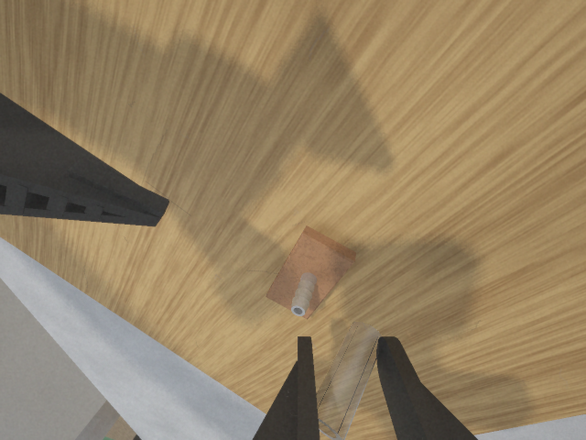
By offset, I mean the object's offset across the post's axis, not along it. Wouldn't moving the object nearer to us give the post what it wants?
No
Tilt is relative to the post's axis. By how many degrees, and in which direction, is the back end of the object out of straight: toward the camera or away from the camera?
10.0°, away from the camera
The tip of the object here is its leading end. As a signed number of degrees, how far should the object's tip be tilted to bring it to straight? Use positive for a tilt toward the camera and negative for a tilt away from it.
-10.0°
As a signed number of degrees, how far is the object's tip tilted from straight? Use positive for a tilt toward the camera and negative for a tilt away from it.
+10.0°
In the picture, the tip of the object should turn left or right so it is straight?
left
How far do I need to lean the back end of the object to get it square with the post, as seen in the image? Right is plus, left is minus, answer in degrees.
16.2°
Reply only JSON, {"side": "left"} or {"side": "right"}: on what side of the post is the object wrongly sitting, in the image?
{"side": "right"}
